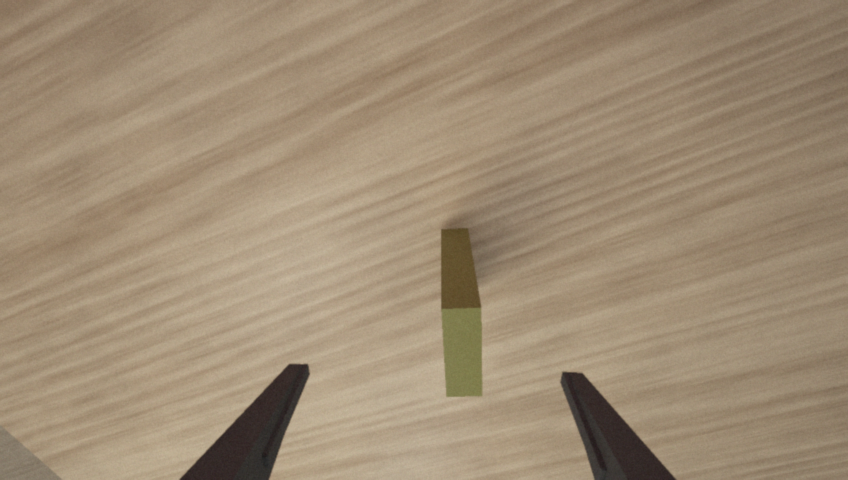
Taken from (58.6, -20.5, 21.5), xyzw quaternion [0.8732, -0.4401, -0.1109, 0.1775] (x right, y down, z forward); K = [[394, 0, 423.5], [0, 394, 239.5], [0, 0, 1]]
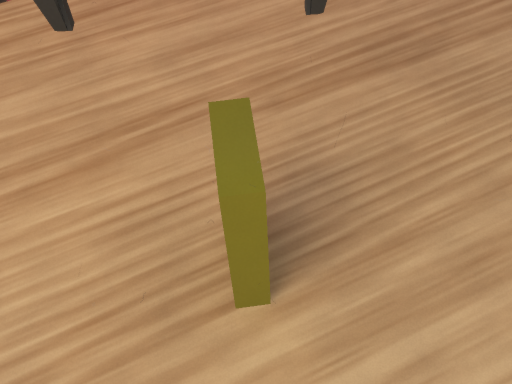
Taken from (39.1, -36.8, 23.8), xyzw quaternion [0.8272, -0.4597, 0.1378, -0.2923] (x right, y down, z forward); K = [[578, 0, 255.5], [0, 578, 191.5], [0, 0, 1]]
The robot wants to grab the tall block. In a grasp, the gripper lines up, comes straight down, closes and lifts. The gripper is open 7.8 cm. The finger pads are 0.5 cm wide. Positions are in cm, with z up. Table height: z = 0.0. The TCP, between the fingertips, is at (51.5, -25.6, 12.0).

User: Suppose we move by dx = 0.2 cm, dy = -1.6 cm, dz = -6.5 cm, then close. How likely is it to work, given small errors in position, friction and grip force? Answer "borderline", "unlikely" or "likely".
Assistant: likely
